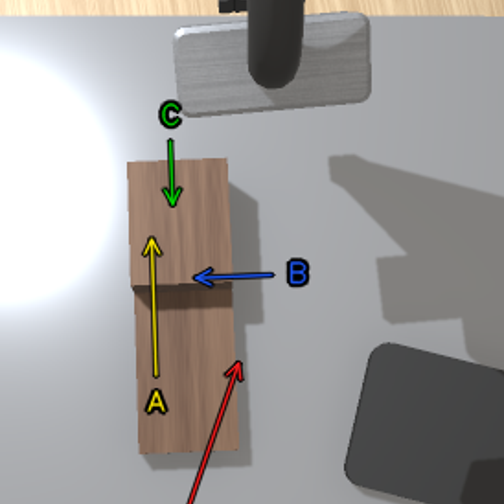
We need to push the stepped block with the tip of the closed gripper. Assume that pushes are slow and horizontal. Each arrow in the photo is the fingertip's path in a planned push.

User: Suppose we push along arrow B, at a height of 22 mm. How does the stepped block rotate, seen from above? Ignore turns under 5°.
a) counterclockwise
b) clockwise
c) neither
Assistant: c
